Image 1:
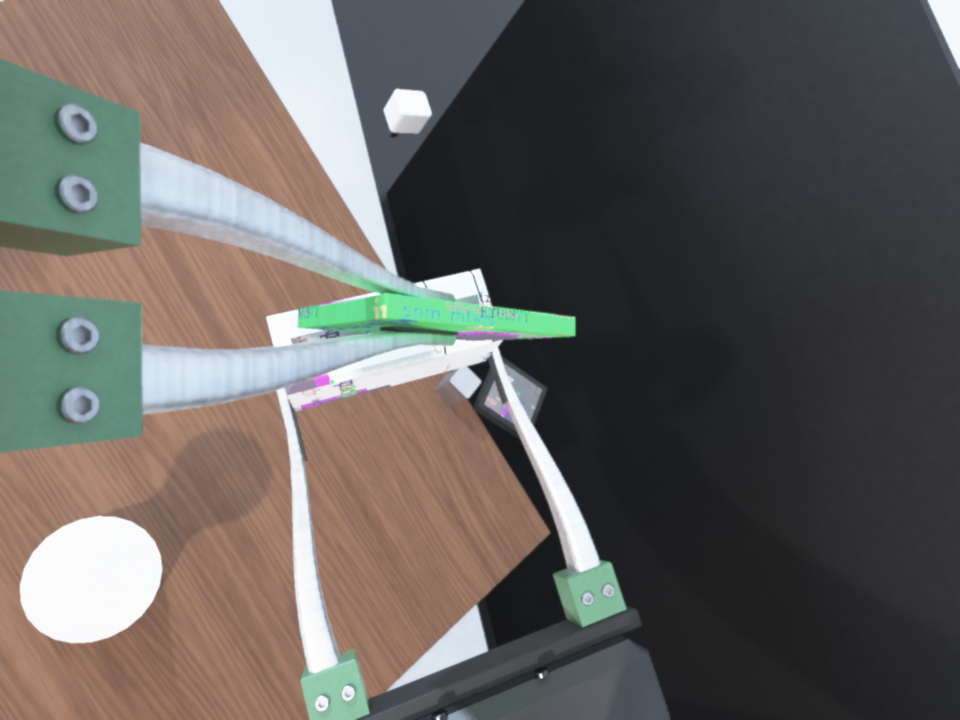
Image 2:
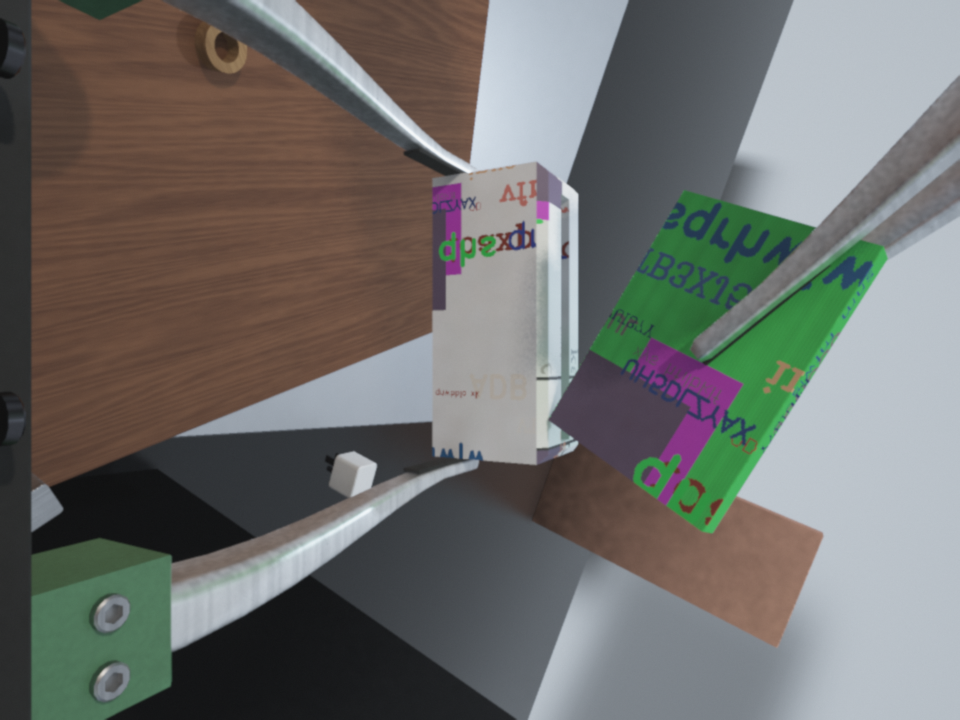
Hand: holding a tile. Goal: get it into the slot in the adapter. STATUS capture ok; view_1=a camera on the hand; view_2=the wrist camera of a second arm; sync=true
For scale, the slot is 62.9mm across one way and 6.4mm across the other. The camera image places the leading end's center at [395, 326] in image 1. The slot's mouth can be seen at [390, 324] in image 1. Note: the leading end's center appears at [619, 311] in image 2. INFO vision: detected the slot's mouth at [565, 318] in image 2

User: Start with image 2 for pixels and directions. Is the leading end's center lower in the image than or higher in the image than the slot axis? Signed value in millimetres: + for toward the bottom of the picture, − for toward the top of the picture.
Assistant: -1
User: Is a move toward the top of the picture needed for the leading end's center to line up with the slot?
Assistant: No
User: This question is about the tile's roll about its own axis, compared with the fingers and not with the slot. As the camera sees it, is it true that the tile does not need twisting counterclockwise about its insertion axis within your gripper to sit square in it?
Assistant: No
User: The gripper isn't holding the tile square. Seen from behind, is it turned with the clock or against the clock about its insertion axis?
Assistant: It's turned with the clock.
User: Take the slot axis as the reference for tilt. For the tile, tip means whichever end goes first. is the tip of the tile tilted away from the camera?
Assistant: yes
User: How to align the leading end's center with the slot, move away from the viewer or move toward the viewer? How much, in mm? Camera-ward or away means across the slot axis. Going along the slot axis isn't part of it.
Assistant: Away, 6 mm
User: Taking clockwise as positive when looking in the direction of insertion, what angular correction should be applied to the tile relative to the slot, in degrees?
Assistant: -13°
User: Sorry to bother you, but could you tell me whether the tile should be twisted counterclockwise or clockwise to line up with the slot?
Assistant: Counterclockwise
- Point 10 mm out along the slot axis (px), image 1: [391, 314]
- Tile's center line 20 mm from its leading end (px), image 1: [435, 323]
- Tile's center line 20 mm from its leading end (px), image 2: [689, 345]
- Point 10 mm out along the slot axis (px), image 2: [603, 317]
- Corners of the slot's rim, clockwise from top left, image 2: [561, 193], [569, 199], [569, 439], [561, 442]
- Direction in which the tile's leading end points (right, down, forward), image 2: [-0.60, -0.42, 0.68]
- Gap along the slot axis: 16 mm
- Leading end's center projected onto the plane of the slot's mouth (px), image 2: [557, 313]
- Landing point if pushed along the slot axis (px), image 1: [392, 341]
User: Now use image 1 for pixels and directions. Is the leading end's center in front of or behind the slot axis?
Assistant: In front
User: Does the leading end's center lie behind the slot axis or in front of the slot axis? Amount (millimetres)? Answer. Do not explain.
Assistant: In front, 6 mm
